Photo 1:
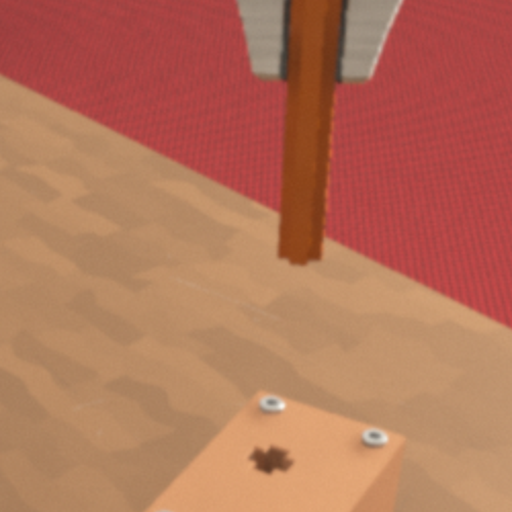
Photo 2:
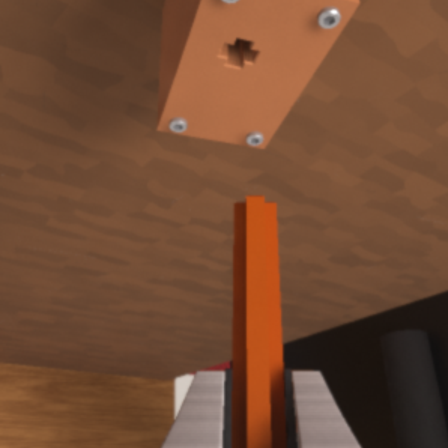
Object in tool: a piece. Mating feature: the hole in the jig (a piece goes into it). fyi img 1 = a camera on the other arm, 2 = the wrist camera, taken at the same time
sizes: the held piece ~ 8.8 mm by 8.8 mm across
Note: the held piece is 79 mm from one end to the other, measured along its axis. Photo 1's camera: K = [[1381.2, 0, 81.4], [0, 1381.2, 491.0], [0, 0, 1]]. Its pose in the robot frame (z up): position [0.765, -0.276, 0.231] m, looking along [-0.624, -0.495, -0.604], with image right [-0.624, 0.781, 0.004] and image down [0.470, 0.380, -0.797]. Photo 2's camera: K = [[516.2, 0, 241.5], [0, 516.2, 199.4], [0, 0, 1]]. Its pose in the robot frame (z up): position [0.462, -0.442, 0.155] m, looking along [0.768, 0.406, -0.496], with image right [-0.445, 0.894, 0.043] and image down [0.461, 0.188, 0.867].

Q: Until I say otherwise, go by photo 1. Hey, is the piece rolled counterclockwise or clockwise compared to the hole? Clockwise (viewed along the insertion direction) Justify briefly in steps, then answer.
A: Across its tip, its midline runs from (280, 256) to (319, 258)
Matched to the hole, that would run from (282, 253) to (317, 261)
So it's rolled about 20° counterclockwise
Answer: counterclockwise
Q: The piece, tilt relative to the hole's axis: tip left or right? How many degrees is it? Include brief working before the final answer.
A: Tip at (300, 257)
30 mm back along its center line: (309, 109)
If it were straight, that would be at (316, 112)
The difference has a component of 6.6 px left
At about 5.41 px/mm, that's 6.6 / 5.41 = 1.2 mm
Its tail end leans asin(1.2 / 30) = 2° that way, so its tip points right
Answer: right, 2°
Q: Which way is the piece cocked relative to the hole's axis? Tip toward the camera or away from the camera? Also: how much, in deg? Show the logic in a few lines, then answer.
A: If it were straight, the piece would be seen about 63° from end-on
It's seen about 66° from end-on
Its tail end leans 66 - 63 = 3° away from the camera, so its tip points toward the camera
Answer: toward, 3°
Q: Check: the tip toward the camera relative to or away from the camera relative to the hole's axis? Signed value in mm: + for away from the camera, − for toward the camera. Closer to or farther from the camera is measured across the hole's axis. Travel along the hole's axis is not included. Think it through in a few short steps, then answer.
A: Photo 1: tip at (300, 257), hole at (270, 459)
Photo 2: tip at (254, 205), hole at (238, 54)
Let g be the gap along the axis, d the offset away from photo 1's camera, and s the offset to the right in photo 1
s ≈ 1.6 mm
In photo 1 it looks 40.5 mm out along the axis: 0.81 g + 0.58 d = 40.5
In photo 2 it looks 30.8 mm out along the axis: 0.7 g - 0.71 d = 30.8
Solving: g = 47.5 mm, d = 3.5 mm
Answer: 3.5
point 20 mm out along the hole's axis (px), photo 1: (278, 381)
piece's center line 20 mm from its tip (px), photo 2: (256, 295)
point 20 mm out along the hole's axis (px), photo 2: (242, 114)
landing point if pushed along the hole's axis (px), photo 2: (244, 44)
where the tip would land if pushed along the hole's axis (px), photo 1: (278, 451)
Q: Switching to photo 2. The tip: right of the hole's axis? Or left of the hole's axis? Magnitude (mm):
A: right, 1.7 mm
